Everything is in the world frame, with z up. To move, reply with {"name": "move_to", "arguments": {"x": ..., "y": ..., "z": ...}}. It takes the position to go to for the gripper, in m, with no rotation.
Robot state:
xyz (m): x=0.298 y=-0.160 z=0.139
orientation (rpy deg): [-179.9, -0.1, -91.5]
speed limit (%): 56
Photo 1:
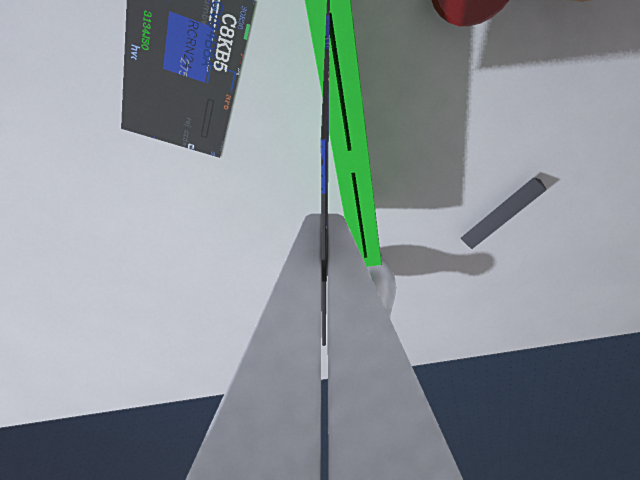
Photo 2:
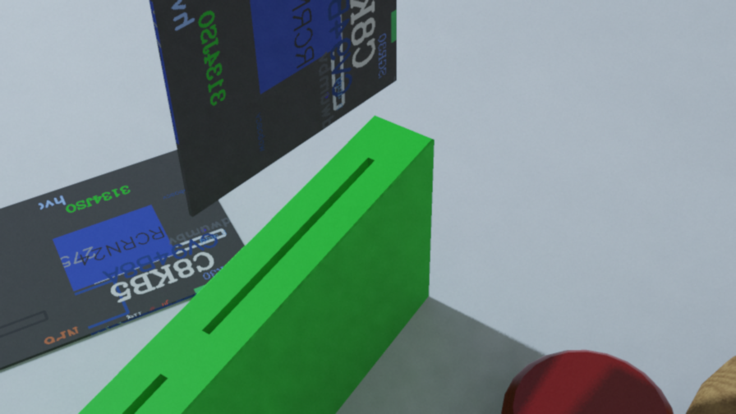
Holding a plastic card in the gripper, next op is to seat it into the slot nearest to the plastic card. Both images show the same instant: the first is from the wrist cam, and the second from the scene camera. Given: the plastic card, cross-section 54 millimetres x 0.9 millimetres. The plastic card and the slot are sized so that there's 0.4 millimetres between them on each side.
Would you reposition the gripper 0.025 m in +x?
{"name": "move_to", "arguments": {"x": 0.323, "y": -0.160, "z": 0.139}}
